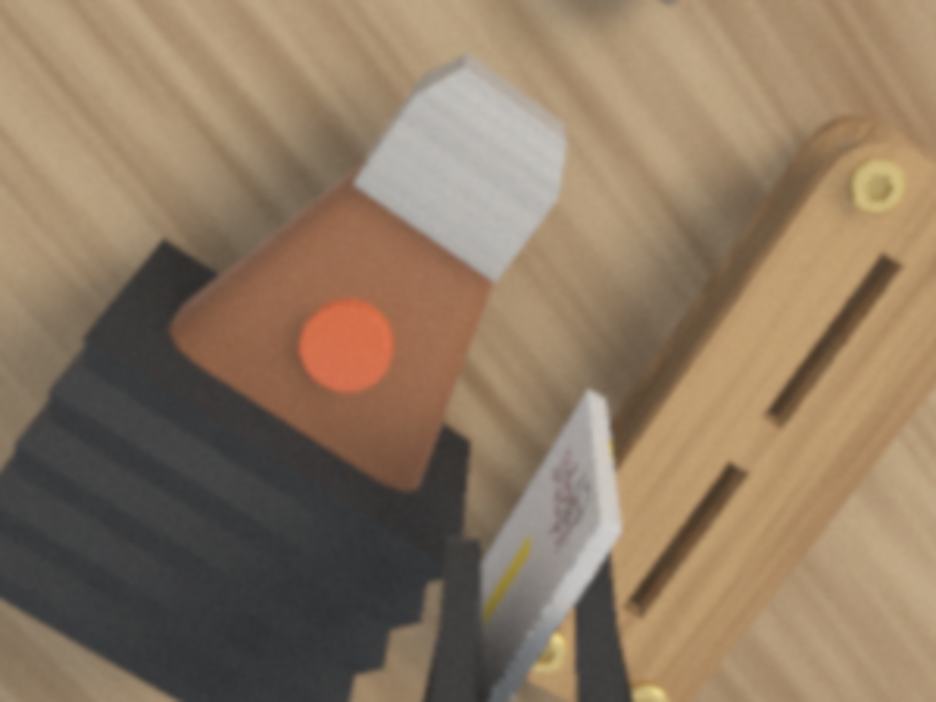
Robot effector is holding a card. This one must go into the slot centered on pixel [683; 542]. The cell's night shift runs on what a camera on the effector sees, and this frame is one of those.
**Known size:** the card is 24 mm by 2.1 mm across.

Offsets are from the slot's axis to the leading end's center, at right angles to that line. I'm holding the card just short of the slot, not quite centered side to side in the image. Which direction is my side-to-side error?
Leftward.

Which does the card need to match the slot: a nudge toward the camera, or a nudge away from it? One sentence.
It needs a nudge away from the camera.

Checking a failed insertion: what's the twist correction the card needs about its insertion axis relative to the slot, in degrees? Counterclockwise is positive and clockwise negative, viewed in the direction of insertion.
-2.7°

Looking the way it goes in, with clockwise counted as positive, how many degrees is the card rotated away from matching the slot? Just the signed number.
-2.7

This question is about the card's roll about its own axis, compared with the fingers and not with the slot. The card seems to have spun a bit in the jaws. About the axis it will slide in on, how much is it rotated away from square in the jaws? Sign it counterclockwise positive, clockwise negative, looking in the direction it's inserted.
-29.0°
